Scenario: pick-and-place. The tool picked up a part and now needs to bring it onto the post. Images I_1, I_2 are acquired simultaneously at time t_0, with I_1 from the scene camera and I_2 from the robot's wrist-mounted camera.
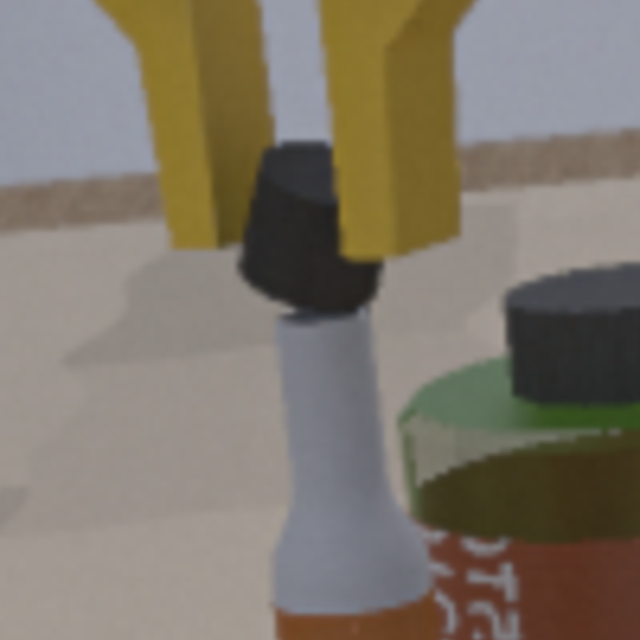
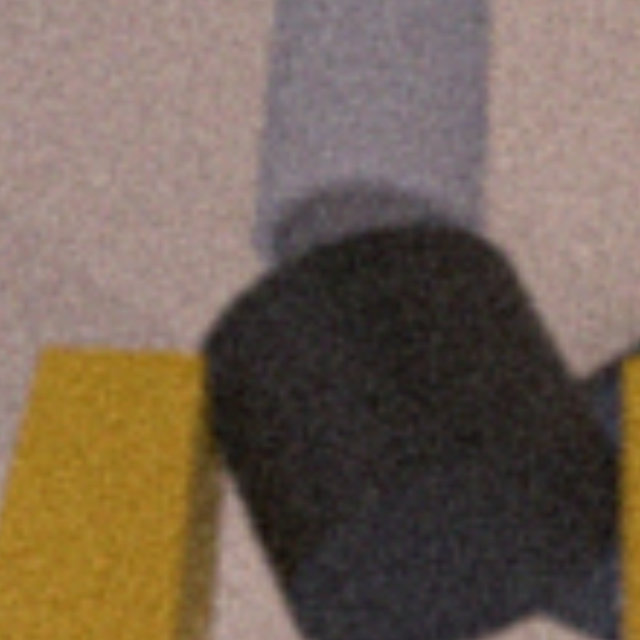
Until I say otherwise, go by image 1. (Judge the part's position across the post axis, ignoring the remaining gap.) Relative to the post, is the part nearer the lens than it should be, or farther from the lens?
Nearer
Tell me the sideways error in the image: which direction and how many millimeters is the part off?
Left, 1.2 mm
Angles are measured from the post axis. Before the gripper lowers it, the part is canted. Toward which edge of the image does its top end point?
Right
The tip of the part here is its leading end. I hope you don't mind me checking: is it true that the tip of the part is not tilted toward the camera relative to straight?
Yes
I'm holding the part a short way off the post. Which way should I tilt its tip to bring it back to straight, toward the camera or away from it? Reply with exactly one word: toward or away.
toward
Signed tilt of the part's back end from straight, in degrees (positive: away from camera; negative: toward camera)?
-16°
